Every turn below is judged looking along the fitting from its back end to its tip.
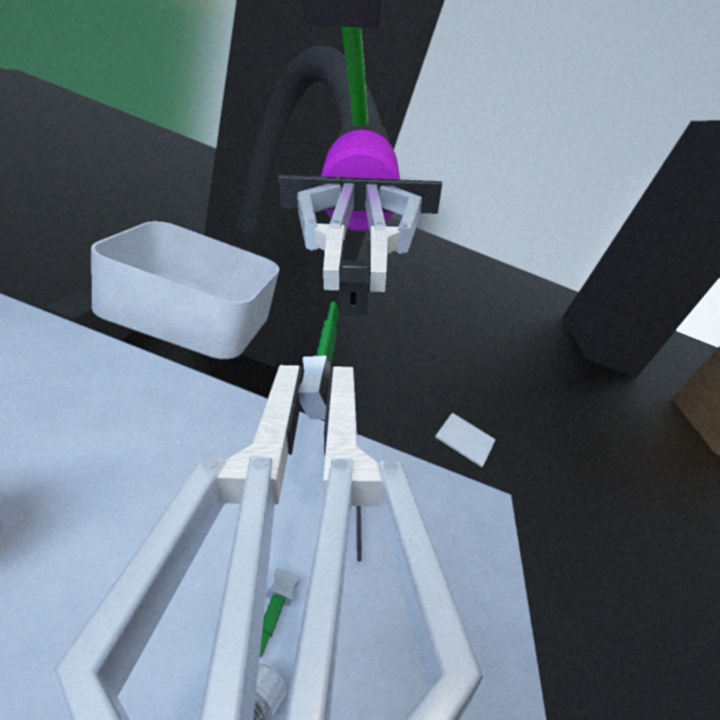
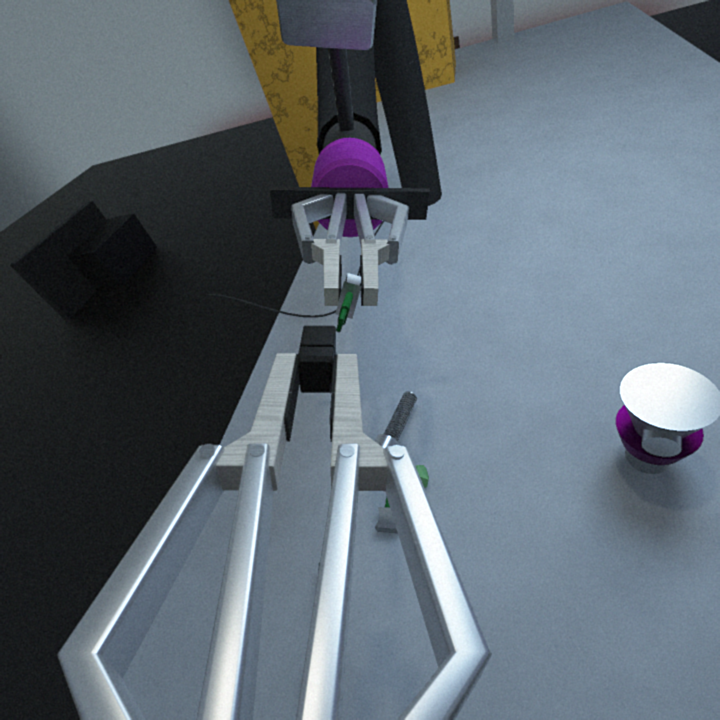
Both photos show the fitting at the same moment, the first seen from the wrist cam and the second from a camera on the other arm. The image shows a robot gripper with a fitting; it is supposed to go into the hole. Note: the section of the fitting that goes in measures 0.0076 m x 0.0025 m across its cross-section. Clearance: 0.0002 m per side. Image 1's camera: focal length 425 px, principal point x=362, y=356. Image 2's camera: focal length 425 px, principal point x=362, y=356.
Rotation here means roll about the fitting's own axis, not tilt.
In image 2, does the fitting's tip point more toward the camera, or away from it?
Toward
